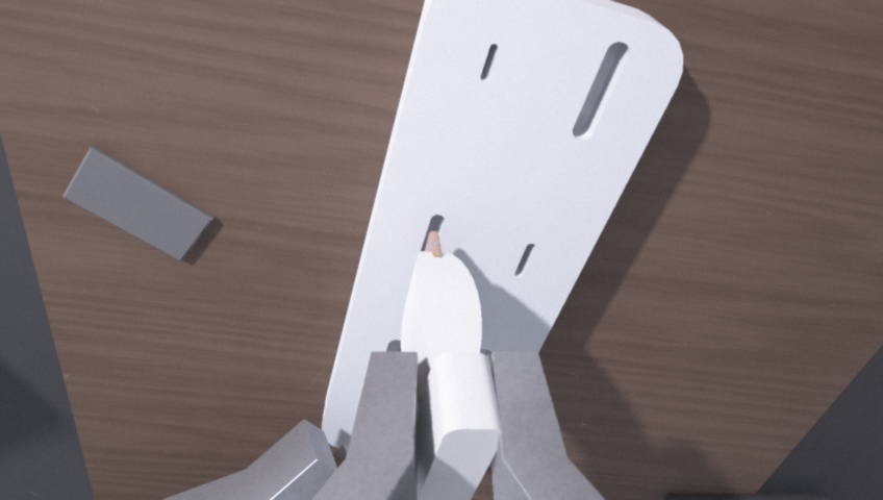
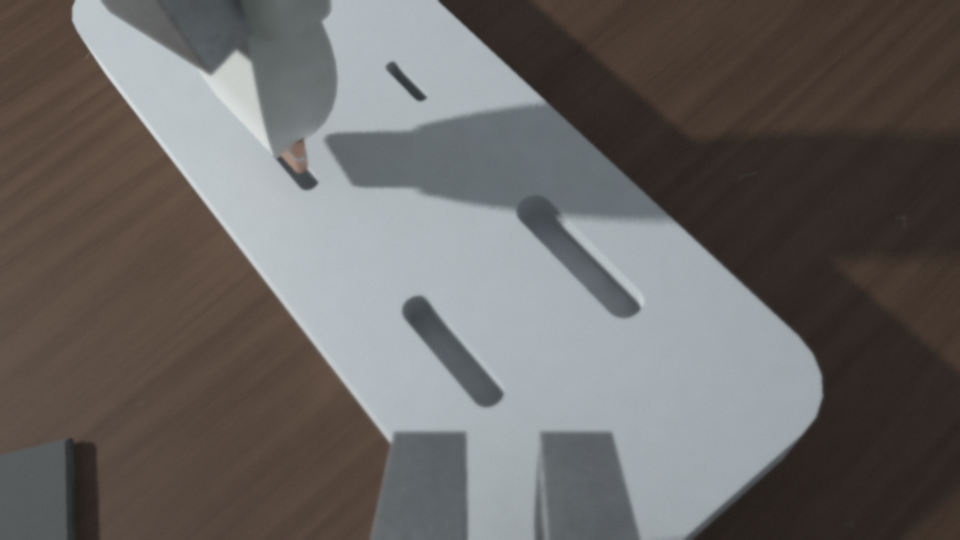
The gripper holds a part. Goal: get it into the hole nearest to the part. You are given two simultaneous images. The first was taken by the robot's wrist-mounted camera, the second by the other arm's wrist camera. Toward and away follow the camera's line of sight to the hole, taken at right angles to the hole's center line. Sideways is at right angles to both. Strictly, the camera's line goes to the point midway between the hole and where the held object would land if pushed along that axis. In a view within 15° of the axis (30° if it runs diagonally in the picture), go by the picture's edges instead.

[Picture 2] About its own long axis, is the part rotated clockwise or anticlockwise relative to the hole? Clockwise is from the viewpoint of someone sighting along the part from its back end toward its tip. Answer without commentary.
anticlockwise
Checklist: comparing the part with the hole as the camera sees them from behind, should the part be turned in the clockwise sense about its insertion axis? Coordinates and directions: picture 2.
Yes
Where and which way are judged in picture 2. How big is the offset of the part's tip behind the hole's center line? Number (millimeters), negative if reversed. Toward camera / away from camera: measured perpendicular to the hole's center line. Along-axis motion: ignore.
0
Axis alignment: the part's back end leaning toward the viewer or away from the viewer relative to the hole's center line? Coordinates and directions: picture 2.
toward
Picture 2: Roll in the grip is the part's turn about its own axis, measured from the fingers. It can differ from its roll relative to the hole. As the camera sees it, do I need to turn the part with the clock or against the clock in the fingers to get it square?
against
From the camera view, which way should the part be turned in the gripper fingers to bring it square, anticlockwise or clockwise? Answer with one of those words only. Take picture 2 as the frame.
anticlockwise
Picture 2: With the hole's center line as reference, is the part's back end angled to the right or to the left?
right
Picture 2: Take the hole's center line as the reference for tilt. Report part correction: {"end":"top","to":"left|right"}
{"end":"top","to":"left"}
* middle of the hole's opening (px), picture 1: [430, 241]
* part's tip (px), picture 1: [428, 252]
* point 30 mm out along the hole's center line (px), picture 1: [434, 320]
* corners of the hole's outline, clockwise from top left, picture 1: [432, 213], [446, 216], [429, 266], [416, 264]
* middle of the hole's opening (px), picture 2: [288, 158]
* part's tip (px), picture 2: [278, 144]
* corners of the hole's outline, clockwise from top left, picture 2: [256, 135], [273, 125], [322, 182], [304, 193]
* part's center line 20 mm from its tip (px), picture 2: [262, 68]
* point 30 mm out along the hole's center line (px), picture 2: [235, 40]
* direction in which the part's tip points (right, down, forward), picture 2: [-0.08, 0.44, 0.89]
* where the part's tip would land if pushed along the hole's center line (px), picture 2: [286, 161]
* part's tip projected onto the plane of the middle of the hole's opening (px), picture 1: [428, 241]
